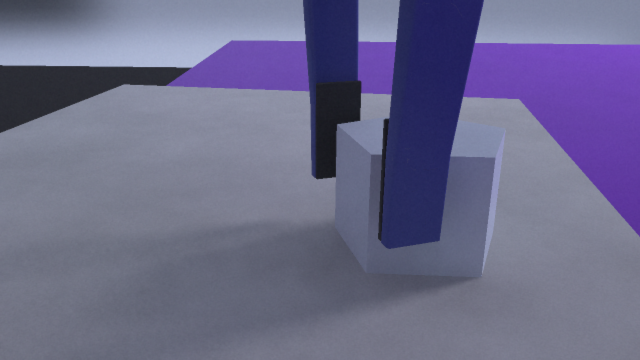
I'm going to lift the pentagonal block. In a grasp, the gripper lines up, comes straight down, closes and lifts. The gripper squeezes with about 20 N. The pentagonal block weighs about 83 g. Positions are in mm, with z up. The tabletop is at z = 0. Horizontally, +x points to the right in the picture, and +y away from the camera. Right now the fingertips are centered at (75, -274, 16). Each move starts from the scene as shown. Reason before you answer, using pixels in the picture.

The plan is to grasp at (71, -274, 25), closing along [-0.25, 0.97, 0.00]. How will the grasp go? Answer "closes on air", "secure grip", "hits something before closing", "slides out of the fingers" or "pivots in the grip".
Open fingertips: (333, 154) and (384, 208)
Their height above the table: 25 mm
Way in: clear.
The fingers overlap it by 15 mm from their tips.
Width at the pads: 42 mm
Once gripped, the pads press on it about 20° from head-on.
Weight: about 83 g
Center of mass: (419, 188), 22 mm horizontally from the middle of where it's gripped
The pads can hold that.
Answer: secure grip

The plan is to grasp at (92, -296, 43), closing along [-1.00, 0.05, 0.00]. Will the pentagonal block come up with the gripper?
Open fingertips: (341, 144) and (532, 148)
Their height above the table: 43 mm
Way in: clear.
Between the pads: nothing. They close 3 mm short of it.
Answer: No
